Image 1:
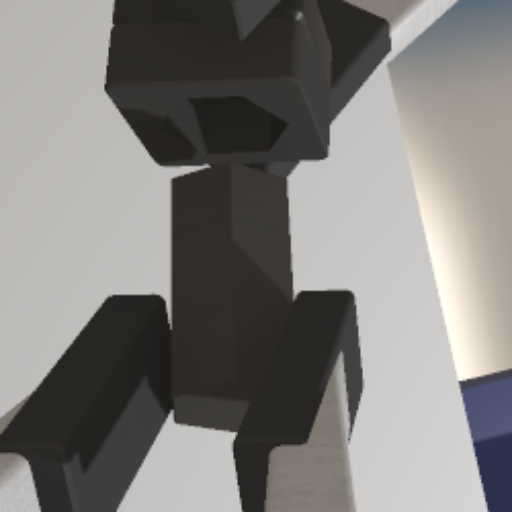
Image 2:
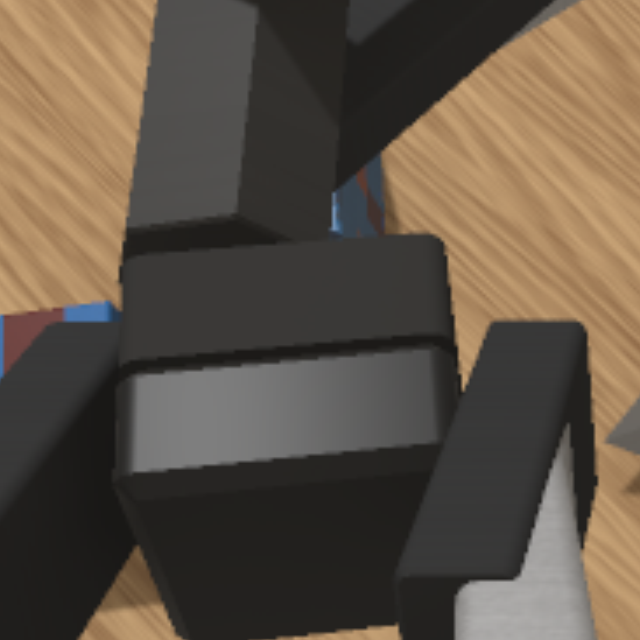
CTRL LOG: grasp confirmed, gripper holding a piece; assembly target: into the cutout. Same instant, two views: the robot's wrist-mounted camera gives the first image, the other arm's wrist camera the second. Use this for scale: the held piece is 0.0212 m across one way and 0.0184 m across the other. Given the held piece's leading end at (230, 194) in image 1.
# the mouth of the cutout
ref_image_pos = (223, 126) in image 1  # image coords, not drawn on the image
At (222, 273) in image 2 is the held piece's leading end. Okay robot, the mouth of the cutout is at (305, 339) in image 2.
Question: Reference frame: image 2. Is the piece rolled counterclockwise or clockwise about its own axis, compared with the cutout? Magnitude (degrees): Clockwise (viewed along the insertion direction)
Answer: 15.6° counterclockwise

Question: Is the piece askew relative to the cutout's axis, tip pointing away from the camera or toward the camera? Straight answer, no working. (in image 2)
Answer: away

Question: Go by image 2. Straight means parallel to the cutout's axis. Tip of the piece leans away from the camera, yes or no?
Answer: Yes
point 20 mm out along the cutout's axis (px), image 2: (301, 175)
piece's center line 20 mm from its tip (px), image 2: (240, 103)
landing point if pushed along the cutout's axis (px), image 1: (232, 148)

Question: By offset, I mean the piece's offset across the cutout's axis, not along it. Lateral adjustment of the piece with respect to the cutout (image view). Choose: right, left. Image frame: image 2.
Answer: Right

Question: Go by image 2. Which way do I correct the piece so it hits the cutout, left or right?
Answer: right
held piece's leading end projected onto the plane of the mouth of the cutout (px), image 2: (222, 349)

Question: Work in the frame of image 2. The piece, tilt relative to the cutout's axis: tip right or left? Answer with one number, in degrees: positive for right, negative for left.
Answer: -5.2

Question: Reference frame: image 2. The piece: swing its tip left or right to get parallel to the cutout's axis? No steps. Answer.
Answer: right
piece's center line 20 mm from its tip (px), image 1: (232, 298)
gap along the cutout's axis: 8.9 mm

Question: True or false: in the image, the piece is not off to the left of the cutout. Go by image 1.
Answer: True

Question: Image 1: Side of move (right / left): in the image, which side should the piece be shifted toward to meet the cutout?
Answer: Left

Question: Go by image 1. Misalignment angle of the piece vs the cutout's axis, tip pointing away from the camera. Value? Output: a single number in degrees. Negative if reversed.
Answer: 7.5

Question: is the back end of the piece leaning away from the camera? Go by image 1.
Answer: no
